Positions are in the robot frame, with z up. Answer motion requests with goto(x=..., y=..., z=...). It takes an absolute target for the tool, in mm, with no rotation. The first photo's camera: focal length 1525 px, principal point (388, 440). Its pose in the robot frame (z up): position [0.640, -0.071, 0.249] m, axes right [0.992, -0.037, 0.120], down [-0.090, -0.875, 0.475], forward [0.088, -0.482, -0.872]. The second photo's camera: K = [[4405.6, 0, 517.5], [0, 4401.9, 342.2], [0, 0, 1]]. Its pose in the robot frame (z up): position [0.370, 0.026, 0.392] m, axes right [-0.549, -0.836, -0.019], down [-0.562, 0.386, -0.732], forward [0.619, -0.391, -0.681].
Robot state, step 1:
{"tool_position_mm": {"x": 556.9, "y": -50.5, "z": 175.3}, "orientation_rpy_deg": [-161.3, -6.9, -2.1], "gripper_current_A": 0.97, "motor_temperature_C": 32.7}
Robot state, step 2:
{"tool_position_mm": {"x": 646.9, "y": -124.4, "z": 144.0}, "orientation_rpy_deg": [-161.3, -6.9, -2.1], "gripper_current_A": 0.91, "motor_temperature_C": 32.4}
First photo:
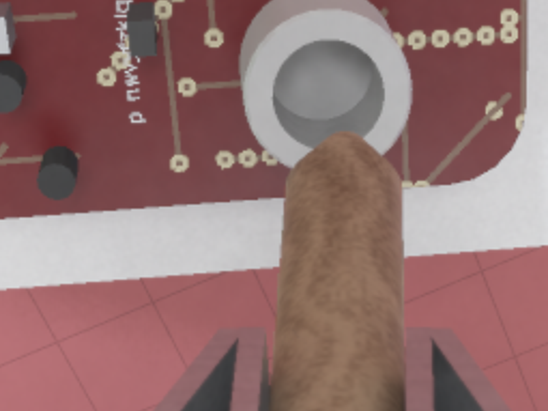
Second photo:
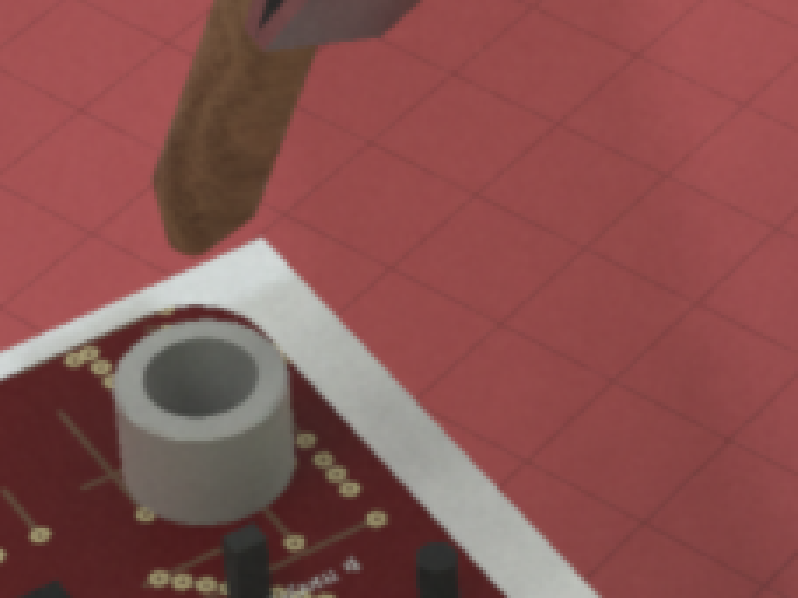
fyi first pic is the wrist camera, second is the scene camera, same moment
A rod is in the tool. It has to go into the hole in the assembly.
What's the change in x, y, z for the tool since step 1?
{"x": 90.0, "y": -73.9, "z": -31.3}
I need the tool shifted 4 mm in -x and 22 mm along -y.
goto(x=642.9, y=-146.4, z=144.0)
